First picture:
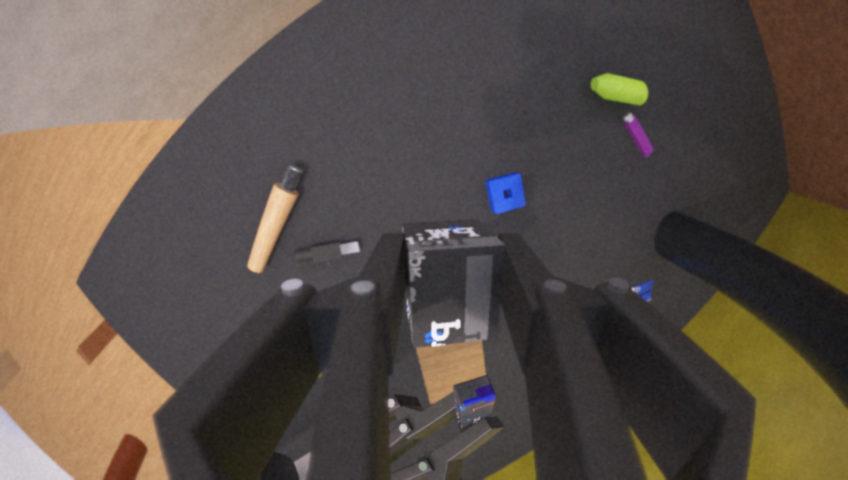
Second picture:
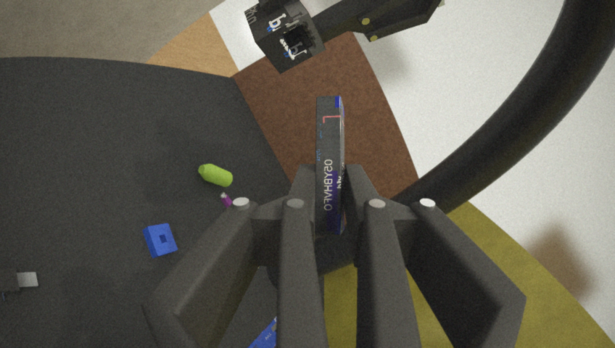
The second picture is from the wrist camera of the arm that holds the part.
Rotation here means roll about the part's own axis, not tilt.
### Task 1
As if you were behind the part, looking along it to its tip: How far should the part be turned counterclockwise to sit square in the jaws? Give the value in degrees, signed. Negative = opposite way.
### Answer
-11
